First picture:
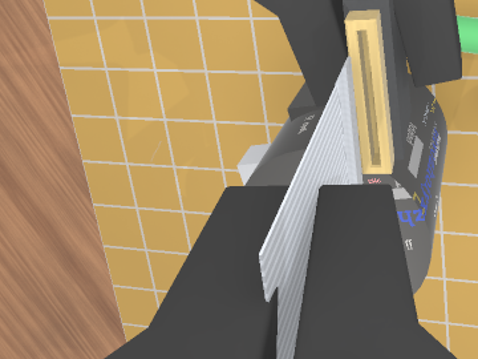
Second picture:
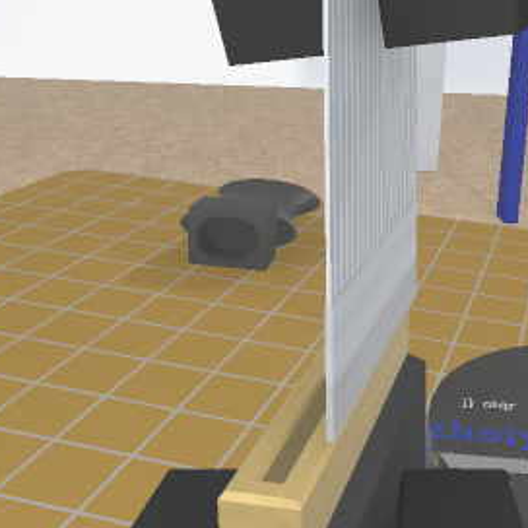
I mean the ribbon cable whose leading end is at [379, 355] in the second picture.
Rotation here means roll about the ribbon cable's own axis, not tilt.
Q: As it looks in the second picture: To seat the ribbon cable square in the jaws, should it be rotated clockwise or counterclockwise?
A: clockwise
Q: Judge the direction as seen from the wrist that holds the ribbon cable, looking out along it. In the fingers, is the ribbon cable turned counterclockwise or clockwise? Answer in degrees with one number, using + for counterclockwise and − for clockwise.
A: 4
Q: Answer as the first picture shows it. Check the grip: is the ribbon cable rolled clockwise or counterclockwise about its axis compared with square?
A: counterclockwise
